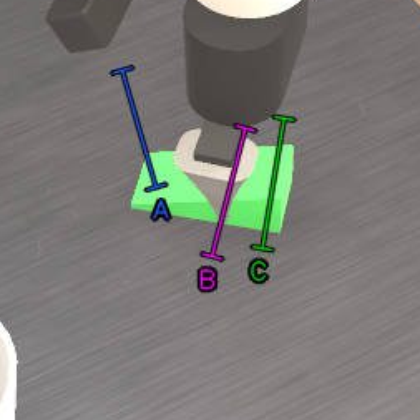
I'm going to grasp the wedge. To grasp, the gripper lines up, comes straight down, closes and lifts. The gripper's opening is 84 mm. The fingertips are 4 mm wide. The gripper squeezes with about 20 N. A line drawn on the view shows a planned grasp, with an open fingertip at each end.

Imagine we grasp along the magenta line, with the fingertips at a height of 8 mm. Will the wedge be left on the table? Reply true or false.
false
